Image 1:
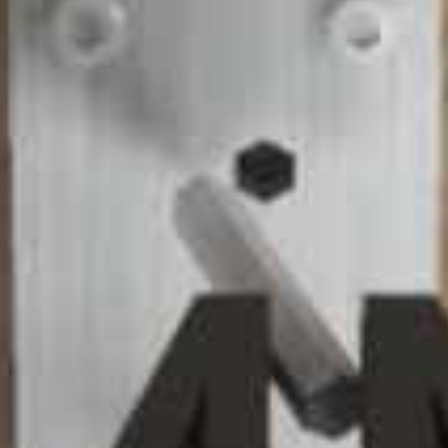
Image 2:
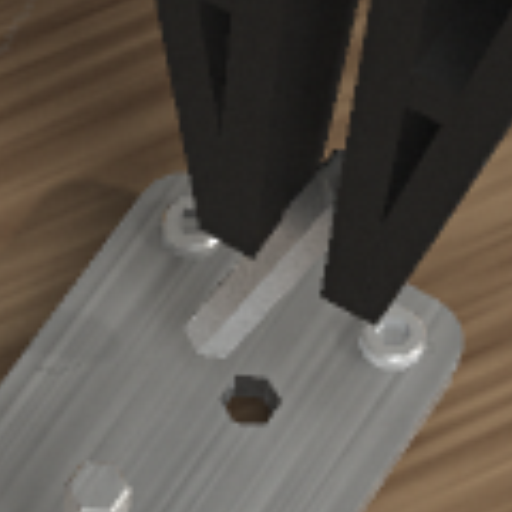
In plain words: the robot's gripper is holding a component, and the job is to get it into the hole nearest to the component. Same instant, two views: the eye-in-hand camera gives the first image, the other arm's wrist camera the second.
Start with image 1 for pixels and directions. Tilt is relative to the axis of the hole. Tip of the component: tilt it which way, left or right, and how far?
17° to the right
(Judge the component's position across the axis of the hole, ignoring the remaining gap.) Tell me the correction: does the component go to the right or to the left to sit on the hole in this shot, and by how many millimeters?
To the right, 4 millimeters
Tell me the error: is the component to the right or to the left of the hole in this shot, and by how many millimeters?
To the left, 4 millimeters
